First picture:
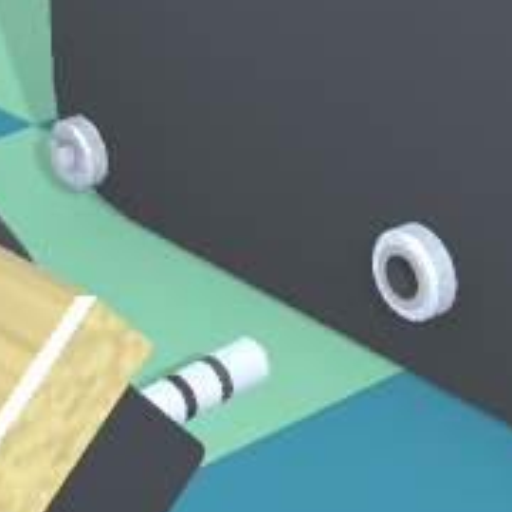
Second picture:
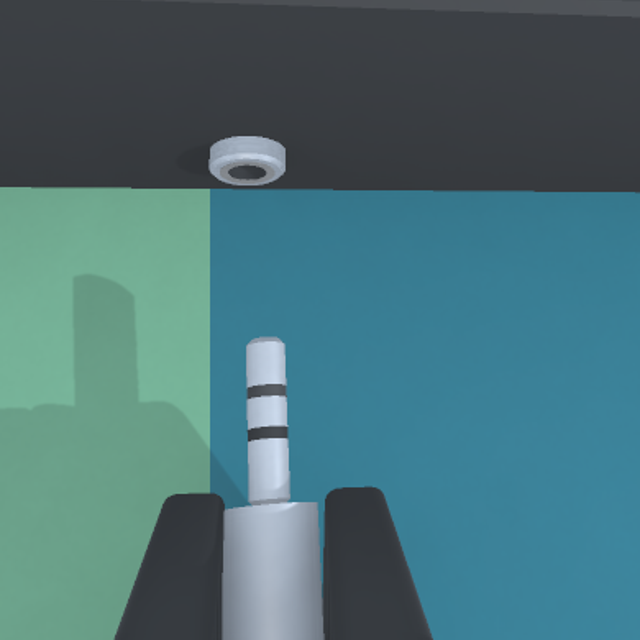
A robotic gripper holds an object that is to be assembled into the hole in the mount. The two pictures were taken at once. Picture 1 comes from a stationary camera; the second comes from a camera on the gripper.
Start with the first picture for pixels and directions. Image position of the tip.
(258, 356)
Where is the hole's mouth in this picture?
(401, 277)
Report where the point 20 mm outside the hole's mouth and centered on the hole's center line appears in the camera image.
(203, 359)
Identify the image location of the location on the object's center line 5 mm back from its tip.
(208, 382)
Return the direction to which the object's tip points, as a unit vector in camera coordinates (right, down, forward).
[0.78, -0.32, 0.54]
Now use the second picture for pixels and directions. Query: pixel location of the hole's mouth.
(247, 172)
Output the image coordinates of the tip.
(265, 339)
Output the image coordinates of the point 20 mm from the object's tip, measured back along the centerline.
(271, 586)
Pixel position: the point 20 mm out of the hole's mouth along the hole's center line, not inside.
(241, 380)
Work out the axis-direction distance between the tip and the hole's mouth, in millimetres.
16.4 mm
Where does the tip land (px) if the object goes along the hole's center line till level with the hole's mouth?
(268, 173)
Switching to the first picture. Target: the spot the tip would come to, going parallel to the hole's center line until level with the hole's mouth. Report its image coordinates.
(419, 289)
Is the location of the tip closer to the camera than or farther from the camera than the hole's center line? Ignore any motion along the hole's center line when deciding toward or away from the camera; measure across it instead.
Closer
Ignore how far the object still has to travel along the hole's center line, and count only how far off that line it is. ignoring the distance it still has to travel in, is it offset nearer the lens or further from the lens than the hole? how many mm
nearer the lens, 1.5 mm
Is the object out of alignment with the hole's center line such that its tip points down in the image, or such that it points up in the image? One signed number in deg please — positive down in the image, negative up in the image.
-4
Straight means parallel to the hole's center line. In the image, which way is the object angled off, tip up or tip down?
Tip up
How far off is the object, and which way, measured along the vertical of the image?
1.4 mm toward the bottom
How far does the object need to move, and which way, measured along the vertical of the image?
1.4 mm toward the top
